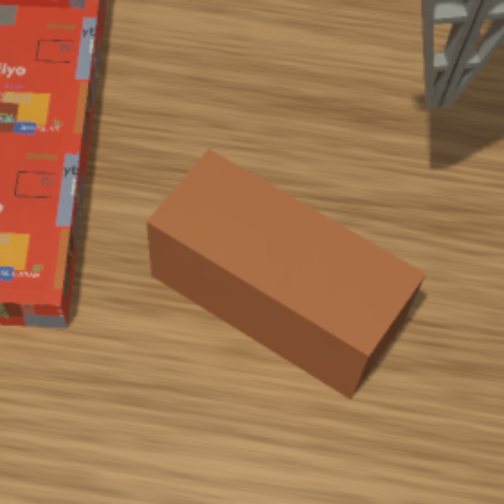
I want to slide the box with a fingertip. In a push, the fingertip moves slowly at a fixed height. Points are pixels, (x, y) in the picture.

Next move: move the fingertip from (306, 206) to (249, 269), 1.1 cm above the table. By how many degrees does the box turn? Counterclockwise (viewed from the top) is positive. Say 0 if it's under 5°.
29
